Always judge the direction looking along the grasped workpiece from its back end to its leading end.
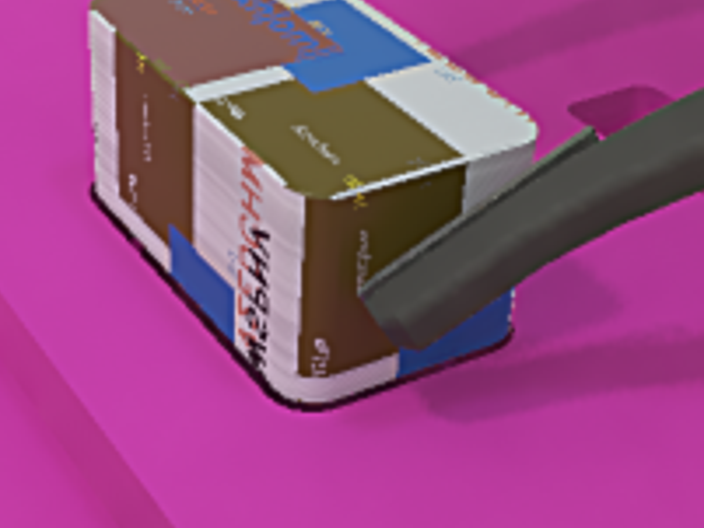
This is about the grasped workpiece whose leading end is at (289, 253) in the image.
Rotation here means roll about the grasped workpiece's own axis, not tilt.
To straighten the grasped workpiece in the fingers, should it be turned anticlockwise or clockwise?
clockwise

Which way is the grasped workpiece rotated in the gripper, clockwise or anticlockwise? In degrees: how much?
anticlockwise, 11°
